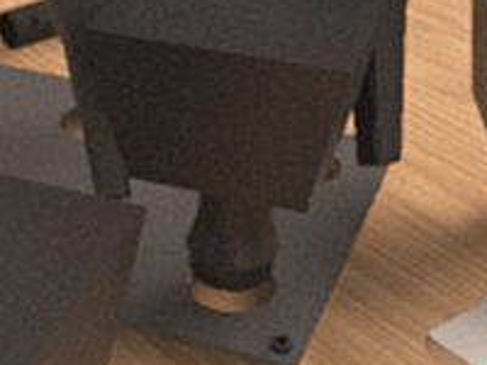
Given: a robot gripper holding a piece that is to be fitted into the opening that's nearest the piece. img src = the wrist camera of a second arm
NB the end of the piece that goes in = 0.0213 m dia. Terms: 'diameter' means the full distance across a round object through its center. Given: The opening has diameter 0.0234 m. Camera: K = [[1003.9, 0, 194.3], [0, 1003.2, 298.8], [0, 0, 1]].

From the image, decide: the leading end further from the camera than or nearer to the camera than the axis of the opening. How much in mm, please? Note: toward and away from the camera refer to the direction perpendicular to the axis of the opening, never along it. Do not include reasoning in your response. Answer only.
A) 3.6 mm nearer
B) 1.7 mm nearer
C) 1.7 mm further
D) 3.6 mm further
A

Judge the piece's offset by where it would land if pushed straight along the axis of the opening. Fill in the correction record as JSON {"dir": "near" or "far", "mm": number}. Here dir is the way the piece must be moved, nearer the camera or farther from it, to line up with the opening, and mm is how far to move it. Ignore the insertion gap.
{"dir": "far", "mm": 3.6}

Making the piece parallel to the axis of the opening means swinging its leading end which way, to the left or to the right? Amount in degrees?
0°

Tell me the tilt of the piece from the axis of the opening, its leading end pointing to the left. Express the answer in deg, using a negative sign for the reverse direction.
0

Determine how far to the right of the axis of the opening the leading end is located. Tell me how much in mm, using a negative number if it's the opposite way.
-0.6
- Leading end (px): [231, 268]
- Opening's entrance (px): [232, 284]
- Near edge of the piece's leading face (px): [229, 291]
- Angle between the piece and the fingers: 27°
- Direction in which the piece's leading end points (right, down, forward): [-0.03, 0.80, 0.60]
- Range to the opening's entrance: 26.1 cm
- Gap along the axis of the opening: 7.7 mm
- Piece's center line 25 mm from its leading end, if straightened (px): [236, 182]
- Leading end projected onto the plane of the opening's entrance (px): [229, 292]
